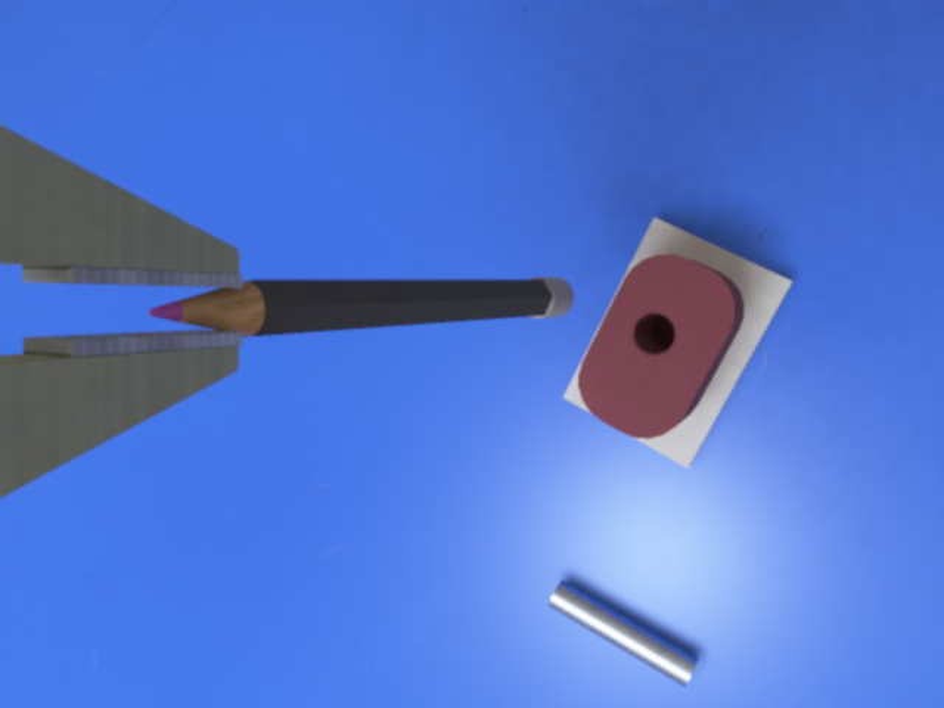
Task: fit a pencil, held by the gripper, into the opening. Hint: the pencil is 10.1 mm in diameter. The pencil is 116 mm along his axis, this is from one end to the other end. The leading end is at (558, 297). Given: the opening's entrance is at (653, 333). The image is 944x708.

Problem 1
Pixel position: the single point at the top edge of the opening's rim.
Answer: (654, 313)

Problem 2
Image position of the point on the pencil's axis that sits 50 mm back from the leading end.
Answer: (438, 301)

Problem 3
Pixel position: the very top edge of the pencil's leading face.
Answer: (558, 281)

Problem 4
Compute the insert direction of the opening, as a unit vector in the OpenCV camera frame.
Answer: [0.40, -0.05, 0.92]

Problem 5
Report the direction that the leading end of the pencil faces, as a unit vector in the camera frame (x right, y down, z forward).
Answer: [0.58, -0.07, 0.81]

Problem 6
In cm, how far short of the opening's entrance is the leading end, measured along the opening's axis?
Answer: Unclear when looking along the axis: about 1.4 to 3.7 cm. A side view would settle it.

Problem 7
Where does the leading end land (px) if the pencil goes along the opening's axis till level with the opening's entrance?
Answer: (577, 297)

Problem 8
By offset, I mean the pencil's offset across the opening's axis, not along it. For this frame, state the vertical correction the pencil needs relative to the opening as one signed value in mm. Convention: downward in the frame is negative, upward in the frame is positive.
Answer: -10 mm

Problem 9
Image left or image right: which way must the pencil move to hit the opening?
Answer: Image right

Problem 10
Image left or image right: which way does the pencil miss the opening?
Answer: Image left

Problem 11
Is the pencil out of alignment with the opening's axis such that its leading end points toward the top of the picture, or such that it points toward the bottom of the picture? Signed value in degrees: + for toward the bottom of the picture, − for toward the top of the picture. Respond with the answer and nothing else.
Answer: -1

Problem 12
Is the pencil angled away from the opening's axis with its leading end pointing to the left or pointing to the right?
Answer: right

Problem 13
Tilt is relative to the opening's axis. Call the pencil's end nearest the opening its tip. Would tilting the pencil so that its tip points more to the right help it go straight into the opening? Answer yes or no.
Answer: no

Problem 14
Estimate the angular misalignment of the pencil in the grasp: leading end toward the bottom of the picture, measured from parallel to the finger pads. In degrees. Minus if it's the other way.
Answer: -2

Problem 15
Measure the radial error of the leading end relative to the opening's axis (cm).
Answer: 2.3 cm
